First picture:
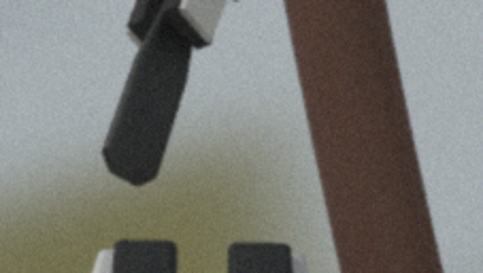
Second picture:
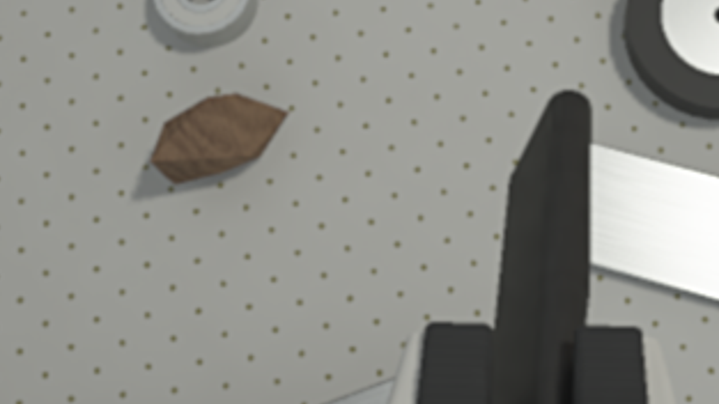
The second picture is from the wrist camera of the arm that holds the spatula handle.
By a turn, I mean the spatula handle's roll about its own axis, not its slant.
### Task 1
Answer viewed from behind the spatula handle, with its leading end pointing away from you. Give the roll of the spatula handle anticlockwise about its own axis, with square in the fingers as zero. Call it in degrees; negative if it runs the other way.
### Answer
-22
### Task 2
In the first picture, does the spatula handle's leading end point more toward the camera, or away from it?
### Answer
Toward
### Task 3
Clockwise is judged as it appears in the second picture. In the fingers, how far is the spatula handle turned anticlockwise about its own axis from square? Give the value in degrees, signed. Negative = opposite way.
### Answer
-22
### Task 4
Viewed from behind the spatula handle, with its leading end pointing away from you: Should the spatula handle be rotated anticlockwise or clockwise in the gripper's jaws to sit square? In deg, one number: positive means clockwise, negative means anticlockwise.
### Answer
-22
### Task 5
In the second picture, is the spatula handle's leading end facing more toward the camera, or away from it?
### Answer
Away
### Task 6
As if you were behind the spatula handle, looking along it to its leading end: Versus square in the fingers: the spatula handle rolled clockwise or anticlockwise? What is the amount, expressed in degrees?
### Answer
Clockwise, 22°
